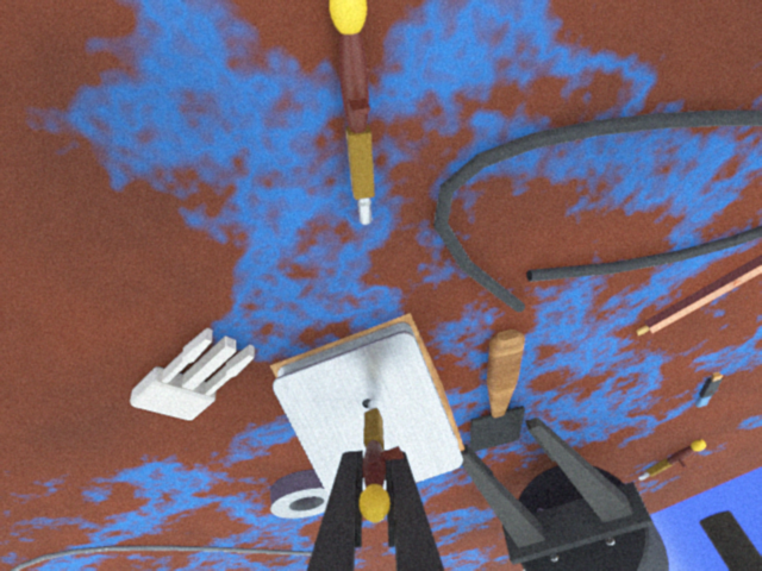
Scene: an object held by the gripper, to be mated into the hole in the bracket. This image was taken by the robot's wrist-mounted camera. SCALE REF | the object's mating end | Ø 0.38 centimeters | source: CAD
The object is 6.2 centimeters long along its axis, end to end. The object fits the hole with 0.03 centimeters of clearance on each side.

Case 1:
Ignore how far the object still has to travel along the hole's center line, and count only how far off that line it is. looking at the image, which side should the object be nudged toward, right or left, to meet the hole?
left
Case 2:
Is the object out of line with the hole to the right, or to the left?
right
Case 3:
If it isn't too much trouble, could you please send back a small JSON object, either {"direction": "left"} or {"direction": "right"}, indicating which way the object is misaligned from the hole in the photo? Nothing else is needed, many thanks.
{"direction": "right"}
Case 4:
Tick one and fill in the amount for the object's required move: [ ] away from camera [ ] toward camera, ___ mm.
Away from camera, 1 mm
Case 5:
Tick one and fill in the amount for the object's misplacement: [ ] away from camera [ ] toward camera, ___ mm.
Toward camera, 1 mm
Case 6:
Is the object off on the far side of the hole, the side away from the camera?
No
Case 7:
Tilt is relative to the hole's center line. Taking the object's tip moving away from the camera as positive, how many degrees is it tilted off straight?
5.3°
